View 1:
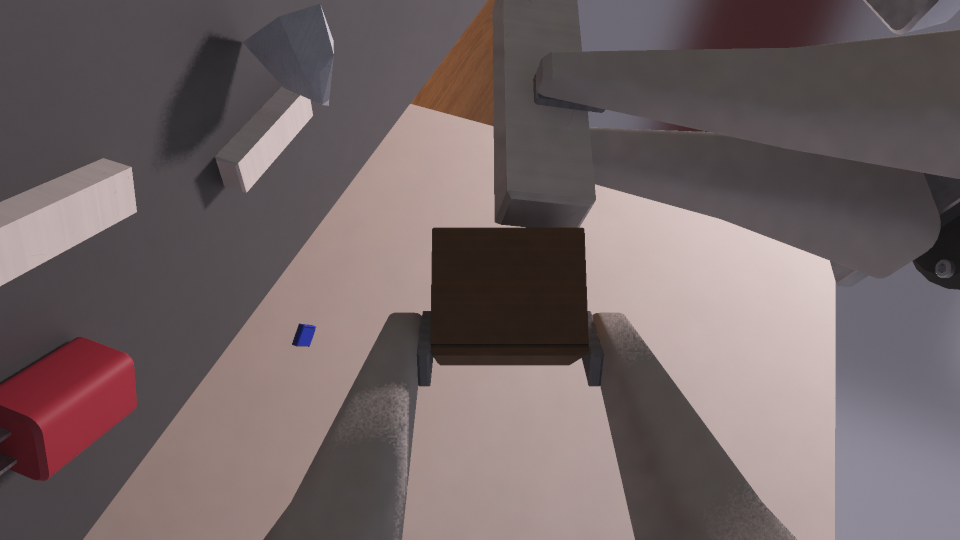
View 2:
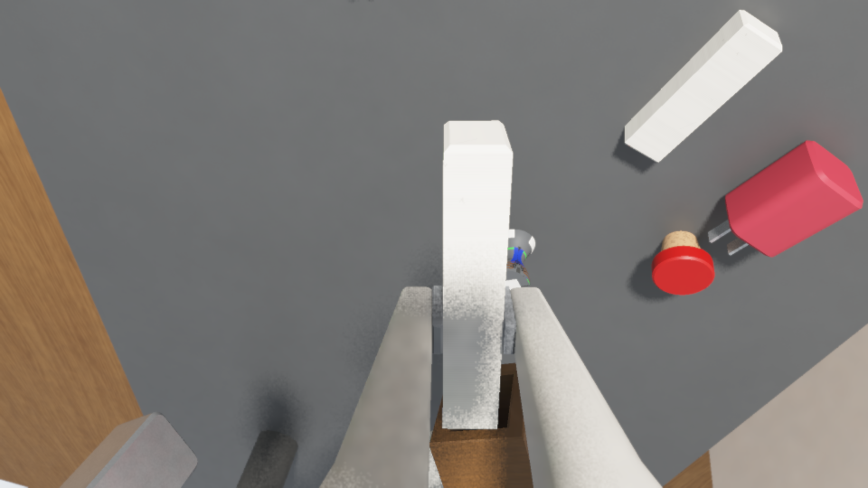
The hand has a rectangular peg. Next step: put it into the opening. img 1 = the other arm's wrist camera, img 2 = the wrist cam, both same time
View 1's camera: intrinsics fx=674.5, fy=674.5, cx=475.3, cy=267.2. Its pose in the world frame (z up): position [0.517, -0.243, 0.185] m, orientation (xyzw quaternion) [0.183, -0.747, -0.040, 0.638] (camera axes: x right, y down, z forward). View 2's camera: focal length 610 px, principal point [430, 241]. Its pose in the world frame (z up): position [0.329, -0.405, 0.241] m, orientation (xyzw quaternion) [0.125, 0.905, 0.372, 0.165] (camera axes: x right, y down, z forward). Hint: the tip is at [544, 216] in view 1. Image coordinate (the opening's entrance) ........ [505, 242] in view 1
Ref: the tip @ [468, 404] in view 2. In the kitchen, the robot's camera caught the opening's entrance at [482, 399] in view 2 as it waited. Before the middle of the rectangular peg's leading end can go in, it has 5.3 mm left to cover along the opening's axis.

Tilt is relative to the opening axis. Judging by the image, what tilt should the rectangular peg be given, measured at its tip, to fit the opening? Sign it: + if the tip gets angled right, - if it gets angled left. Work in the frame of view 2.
14°
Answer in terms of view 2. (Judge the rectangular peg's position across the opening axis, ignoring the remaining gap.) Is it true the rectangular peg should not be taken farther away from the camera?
No
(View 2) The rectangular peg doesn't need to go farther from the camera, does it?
Yes, it does.
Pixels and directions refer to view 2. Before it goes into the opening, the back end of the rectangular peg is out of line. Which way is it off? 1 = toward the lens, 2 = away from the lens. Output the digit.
1
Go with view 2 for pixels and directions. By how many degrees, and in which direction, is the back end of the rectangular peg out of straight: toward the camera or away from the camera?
5°, toward the camera
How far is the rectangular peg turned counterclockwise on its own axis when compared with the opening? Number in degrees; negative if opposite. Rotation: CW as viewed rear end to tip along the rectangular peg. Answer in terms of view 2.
+10
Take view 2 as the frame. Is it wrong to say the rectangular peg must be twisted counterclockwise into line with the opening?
Yes
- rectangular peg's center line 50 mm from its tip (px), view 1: [535, 42]
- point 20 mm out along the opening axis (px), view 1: [504, 152]
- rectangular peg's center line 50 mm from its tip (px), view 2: [473, 214]
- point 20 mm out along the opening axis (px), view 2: [463, 334]
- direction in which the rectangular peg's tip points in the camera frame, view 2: [0.01, 0.90, 0.45]
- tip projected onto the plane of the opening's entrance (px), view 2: [473, 421]
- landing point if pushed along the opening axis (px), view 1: [544, 240]
